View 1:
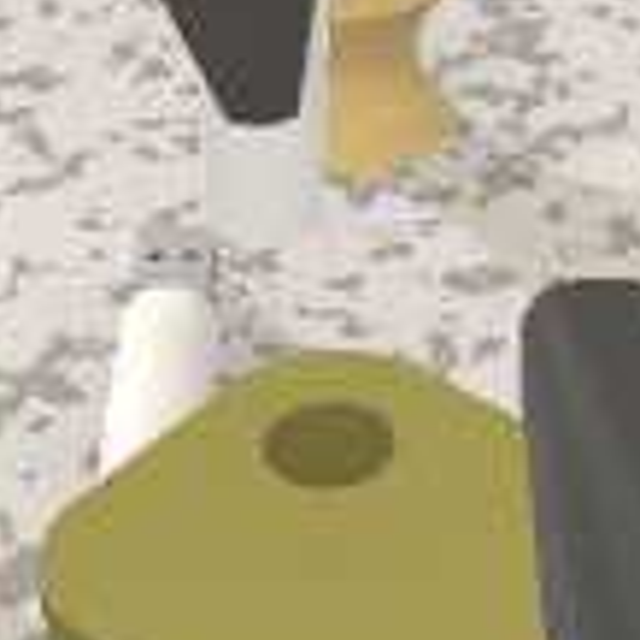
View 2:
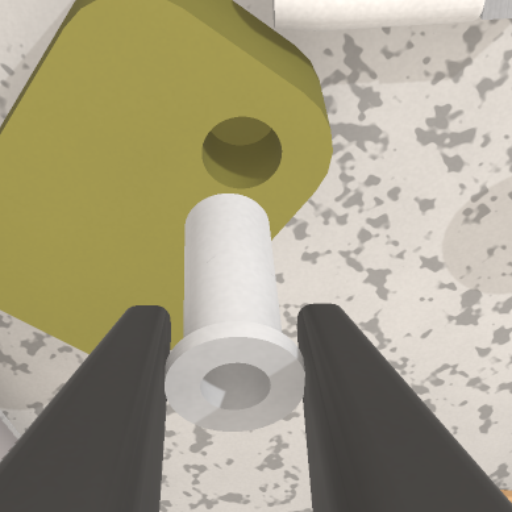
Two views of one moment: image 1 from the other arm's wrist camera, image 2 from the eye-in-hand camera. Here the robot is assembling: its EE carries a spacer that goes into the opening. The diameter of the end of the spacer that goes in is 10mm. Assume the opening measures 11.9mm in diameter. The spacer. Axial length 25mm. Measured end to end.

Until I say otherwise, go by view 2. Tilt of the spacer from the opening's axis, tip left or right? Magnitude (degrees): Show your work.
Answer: Tip at (227, 228)
20 mm back along its center line: (233, 350)
If it were straight, that would be at (227, 338)
The difference has a component of 6.2 px right
At about 10.1 px/mm, that's 6.2 / 10.1 = 0.6 mm
Its back end leans asin(0.6 / 20) = 2° that way, so its tip points left
Answer: 2 deg left
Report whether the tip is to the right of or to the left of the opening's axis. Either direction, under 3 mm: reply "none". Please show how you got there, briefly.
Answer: Tip at (227, 228), opening at (241, 153)
Gap along the axis ≈ 26.3 mm
Pushed straight in, it lands at (227, 129)
Its miss has a component of 14.3 px left
Scale that way ≈ 6.85 px/mm
Offset = 14.3 / 6.85 = 2.1 mm
Answer: none
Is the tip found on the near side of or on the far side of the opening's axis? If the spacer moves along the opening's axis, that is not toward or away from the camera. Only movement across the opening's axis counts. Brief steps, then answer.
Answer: View 2: tip at (227, 228), opening at (241, 153)
View 1: tip at (261, 212), opening at (329, 444)
Let g be the gap along the axis, d the offset away from view 2's camera, and s the offset to the right in view 2
s ≈ -2.1 mm
In view 2 it looks 8.6 mm out along the axis: 0.46 g + 0.89 d + 0.02 s = 8.6
In view 1 it looks 19.1 mm out along the axis: 0.76 g - 0.08 d + 0.64 s = 19.1
Solving: g = 26.5 mm, d = -4.0 mm
Answer: Near side
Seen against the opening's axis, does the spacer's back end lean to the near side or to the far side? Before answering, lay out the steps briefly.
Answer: If it were straight, the spacer would be seen about 33° from end-on
It's seen about 37° from end-on
Its back end leans 37 - 33 = 4° to the far side, so its tip points to the near side
Answer: Far side
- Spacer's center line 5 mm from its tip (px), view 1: (262, 160)
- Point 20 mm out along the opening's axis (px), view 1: (316, 259)
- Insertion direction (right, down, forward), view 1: [0.08, 0.82, 0.57]
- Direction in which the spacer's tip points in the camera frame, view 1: [0.00, 0.83, 0.56]
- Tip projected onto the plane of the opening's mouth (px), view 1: (282, 459)
